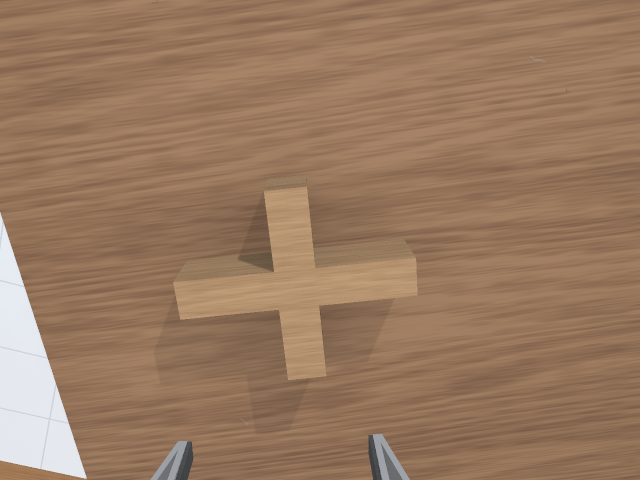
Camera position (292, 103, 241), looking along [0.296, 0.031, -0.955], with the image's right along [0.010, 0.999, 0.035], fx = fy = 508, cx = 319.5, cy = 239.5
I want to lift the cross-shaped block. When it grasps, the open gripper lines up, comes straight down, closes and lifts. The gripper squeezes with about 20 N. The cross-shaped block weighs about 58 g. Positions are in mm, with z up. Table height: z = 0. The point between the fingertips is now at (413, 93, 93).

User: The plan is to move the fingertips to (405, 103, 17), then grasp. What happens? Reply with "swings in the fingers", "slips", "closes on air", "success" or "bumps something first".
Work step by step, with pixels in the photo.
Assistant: Open fingertips: (243, 328) and (368, 325)
Their height above the table: 17 mm
Way in: clear.
The fingers overlap it by 11 mm from their tips.
Width at the pads: 18 mm
Once gripped, the pads press on it about 5° from head-on.
Weight: about 58 g
Center of mass: (297, 277), 25 mm horizontally from the middle of where it's gripped
The pads can hold that.
Answer: success
